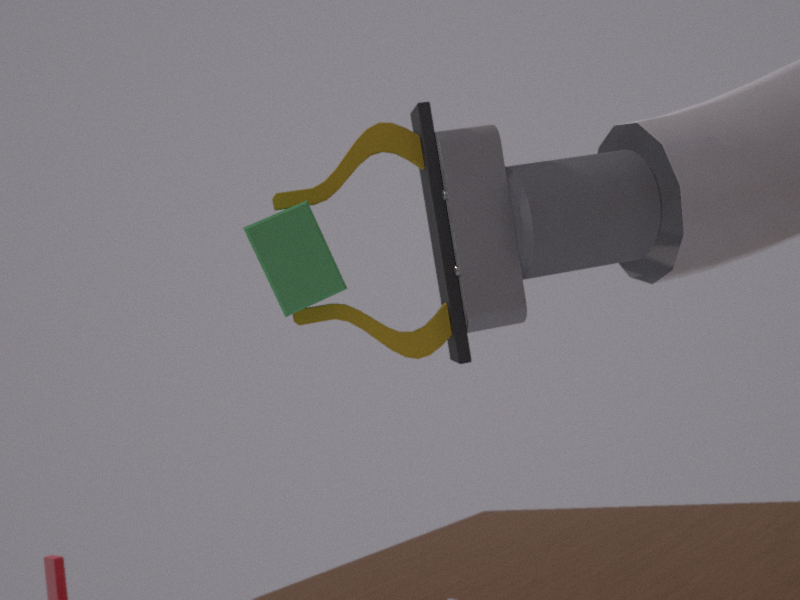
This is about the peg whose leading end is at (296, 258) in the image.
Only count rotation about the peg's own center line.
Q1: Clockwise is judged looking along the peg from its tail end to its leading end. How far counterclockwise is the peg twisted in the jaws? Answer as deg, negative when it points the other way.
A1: -15
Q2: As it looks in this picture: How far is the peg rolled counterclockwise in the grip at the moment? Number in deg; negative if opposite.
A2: 15
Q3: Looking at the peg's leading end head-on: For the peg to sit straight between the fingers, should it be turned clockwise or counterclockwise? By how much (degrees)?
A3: 15° clockwise
